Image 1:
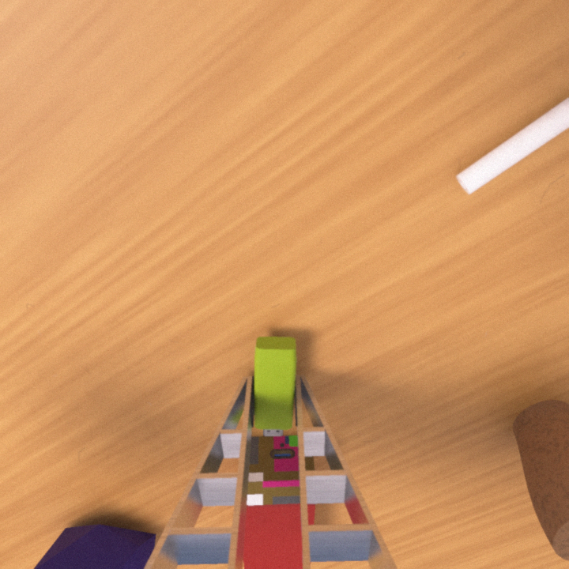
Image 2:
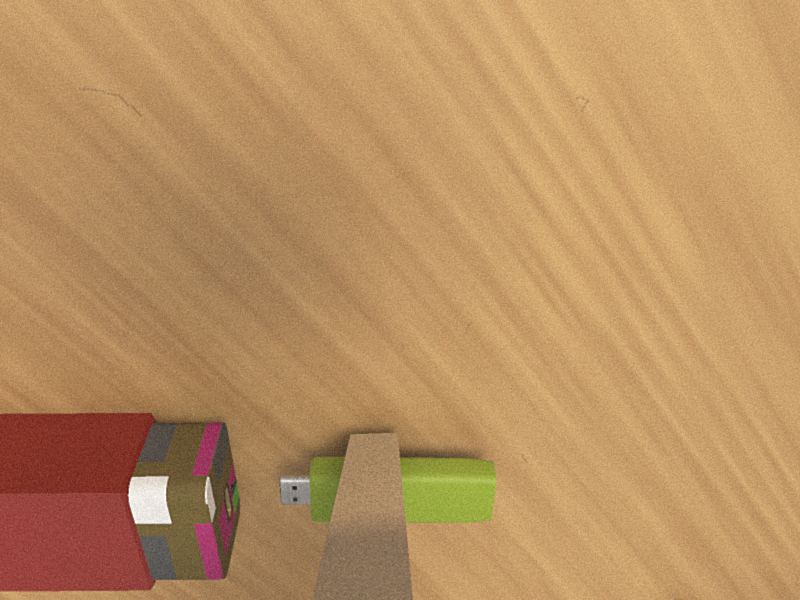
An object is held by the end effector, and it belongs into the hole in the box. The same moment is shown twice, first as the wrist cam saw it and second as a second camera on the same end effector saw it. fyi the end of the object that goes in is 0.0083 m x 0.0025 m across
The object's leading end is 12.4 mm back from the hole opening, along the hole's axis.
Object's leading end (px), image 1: [273, 434]
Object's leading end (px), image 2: [280, 489]
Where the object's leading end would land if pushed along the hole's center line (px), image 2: [225, 489]
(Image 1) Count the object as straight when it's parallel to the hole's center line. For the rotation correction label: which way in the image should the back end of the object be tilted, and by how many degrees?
Left, 2°
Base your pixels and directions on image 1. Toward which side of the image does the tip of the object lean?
Left
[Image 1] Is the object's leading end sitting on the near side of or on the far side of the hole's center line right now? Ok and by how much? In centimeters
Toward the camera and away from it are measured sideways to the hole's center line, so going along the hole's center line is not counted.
0.01 cm to the far side
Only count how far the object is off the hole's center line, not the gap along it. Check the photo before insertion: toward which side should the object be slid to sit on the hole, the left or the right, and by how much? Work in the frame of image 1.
The right, 4.0 mm
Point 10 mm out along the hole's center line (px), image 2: [271, 502]
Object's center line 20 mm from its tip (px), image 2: [369, 490]
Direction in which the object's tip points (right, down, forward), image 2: [-1.00, -0.01, -0.02]
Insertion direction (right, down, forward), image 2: [-1.00, 0.01, 0.00]
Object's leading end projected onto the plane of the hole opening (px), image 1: [273, 453]
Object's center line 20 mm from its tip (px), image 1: [274, 399]
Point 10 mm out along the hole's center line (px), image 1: [282, 438]
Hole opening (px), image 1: [282, 453]
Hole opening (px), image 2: [228, 502]
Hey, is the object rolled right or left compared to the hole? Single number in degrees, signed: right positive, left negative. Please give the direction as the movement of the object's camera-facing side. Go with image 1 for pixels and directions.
-2
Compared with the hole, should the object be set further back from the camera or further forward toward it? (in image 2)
Further back
